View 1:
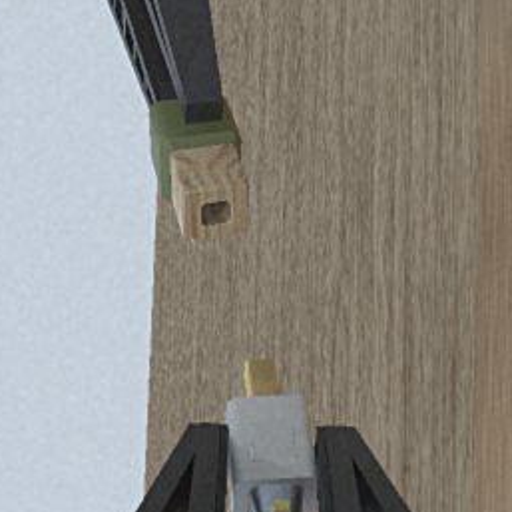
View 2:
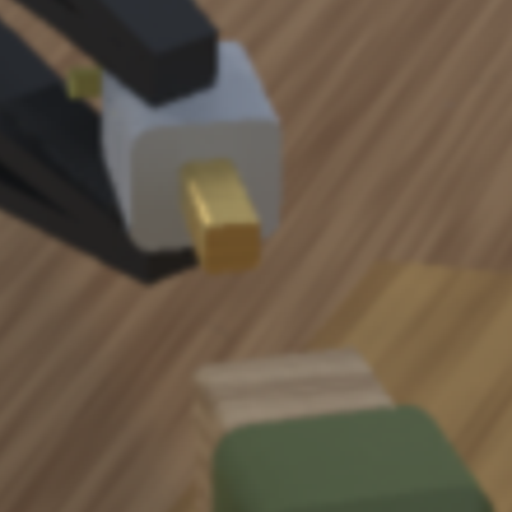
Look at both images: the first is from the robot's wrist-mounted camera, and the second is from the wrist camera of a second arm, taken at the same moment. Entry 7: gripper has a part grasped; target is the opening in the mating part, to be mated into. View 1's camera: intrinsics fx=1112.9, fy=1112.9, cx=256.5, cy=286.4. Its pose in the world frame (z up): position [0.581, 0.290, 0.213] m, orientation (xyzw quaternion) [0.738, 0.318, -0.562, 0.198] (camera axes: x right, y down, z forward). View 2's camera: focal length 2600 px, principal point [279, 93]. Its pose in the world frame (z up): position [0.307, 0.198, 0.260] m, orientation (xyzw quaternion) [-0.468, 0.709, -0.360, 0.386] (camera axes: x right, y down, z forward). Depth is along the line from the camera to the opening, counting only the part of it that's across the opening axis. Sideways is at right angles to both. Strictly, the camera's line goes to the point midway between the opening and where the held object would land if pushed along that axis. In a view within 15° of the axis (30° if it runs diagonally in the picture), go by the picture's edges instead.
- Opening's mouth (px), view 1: [216, 213]
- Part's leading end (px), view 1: [259, 368]
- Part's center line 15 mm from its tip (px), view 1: [269, 453]
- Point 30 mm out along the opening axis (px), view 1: [260, 349]
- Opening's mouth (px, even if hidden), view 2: [276, 430]
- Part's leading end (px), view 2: [232, 248]
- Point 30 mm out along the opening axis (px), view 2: [177, 254]
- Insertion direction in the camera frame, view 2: [0.25, 0.32, -0.91]
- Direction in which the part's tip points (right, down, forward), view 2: [0.22, 0.46, -0.86]
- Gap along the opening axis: 29.9 mm
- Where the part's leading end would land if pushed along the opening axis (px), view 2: [339, 422]
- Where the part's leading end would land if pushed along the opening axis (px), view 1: [216, 233]
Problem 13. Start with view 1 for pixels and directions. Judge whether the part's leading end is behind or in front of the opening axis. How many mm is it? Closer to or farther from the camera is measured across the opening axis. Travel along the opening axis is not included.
Behind, 4.1 mm
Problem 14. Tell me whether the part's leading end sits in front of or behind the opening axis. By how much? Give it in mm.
Behind, 4.1 mm
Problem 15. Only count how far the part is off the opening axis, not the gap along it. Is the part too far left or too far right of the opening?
left
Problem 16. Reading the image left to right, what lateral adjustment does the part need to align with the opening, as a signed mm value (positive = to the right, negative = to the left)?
+1.0 mm
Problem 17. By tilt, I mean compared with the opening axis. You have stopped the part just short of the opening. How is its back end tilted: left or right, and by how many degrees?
Left, 9°
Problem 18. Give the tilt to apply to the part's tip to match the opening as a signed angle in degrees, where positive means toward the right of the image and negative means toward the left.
-9°
